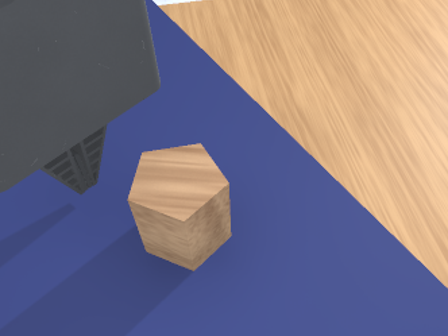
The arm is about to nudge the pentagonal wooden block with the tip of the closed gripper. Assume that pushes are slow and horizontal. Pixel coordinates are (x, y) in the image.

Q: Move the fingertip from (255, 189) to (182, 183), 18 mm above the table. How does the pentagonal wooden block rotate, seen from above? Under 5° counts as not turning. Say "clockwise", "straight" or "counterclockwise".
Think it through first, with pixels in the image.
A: In the image, it goes mostly left.
The center of mass is at (182, 207). Projected to the push's height, it's at (183, 212).
The push's line passes above the center of mass.
Pushing left, above the center of mass, turns it counterclockwise.
Answer: counterclockwise
